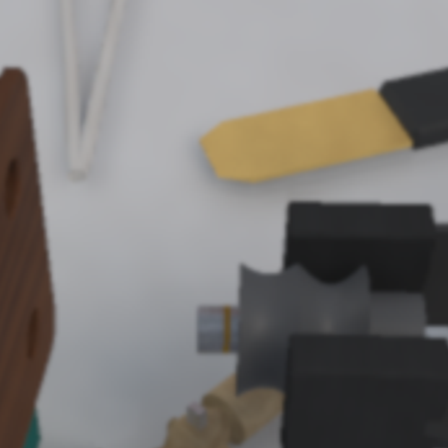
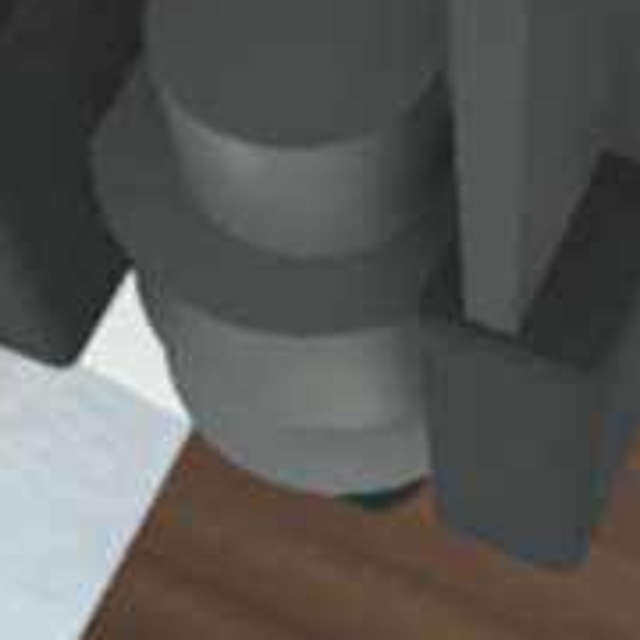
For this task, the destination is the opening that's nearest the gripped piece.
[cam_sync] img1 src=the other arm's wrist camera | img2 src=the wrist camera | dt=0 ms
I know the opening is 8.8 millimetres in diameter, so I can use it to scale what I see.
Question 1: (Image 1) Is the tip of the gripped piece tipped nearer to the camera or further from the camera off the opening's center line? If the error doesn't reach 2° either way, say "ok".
Nearer

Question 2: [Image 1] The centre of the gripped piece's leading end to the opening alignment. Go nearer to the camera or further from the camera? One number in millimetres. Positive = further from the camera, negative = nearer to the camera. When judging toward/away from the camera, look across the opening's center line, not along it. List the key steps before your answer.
Image 1: tip at [197, 328], opening at [33, 335]
Image 2: tip at [354, 371], opening at [377, 455]
Let g be the gap along the axis, d the offset away from image 1's camera, and s the offset downward in image 1
s ≈ -4.3 mm
In image 1 it looks 27.3 mm out along the axis: 0.97 g + 0.22 d = 27.3
In image 2 it looks 5.2 mm out along the axis: 0.35 g + 0.85 d + 0.4 s = 5.2
Solving: g = 29.0 mm, d = -3.8 mm
Answer: 3.8
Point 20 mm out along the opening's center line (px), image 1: [145, 348]
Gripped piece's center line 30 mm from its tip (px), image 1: [374, 333]
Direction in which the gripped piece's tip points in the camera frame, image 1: [-1.00, -0.03, 0.05]
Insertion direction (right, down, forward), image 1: [-0.99, -0.12, 0.12]
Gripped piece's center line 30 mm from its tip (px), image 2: [312, 109]
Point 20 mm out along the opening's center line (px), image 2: [392, 359]
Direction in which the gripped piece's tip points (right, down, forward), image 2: [-0.02, 0.33, 0.94]
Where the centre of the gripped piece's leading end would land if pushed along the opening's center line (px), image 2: [340, 509]
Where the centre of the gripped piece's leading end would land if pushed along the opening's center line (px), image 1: [31, 310]

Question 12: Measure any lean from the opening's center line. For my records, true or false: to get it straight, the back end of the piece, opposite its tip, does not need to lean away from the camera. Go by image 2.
True

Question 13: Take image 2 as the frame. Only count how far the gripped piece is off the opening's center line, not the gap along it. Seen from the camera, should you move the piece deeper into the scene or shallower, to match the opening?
Deeper

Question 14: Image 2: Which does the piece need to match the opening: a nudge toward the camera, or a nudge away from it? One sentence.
It needs a nudge away from the camera.
